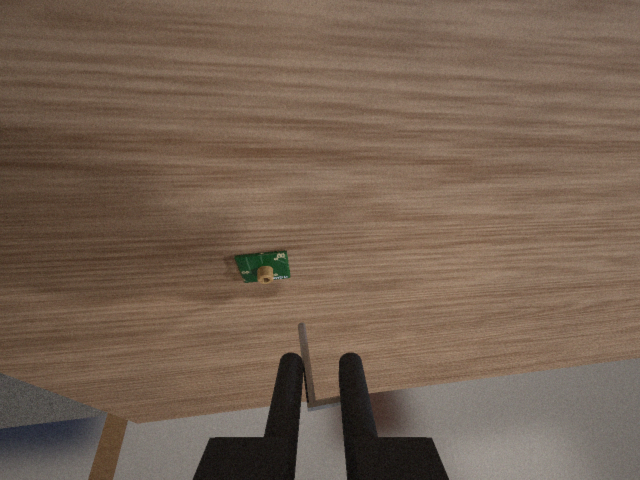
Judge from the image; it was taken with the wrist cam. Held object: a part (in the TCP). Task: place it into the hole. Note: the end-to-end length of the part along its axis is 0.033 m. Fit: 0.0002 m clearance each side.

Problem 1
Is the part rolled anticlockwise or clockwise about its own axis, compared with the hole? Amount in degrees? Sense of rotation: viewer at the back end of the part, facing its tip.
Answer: Unclear from this view: probably between 31° clockwise and 24° anticlockwise. A closer look or another angle would help.
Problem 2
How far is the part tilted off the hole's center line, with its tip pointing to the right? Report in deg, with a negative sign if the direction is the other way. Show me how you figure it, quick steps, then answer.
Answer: Tip at (301, 324)
30 mm back along its center line: (311, 401)
If it were straight, that would be at (308, 403)
The difference has a component of 2.3 px to the right
At about 2.81 px/mm, that's 2.3 / 2.81 = 0.8 mm
Its back end leans asin(0.8 / 30) = 2° that way, so its tip points to the left
Answer: -2
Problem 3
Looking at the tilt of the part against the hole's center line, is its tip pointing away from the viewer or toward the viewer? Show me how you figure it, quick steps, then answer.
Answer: Tip at (301, 324)
30 mm back along its center line: (311, 401)
If it were straight, that would be at (308, 403)
The difference has a component of 1.3 px toward the viewer
At about 0.59 px/mm, that's 1.3 / 0.59 = 2.2 mm
Its back end leans asin(2.2 / 30) = 4° that way, so its tip points away from the viewer
Answer: away
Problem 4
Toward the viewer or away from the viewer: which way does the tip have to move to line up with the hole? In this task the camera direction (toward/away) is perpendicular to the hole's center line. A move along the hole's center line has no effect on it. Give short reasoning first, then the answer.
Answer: Tip at (301, 324), hole at (265, 280)
Gap along the axis ≈ 13.4 mm
Pushed straight in, it lands at (298, 296)
Its miss has a component of 18.4 px away from the viewer
Scale that way ≈ 1.19 px/mm
Offset = 18.4 / 1.19 = 15.5 mm
Answer: toward
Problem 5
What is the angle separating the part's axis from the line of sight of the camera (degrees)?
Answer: 63°
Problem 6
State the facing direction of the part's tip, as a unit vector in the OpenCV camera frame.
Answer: [-0.16, -0.72, 0.68]
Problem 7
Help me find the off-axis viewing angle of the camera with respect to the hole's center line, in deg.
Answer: 58°
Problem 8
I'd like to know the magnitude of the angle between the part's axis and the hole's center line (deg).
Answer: 4°
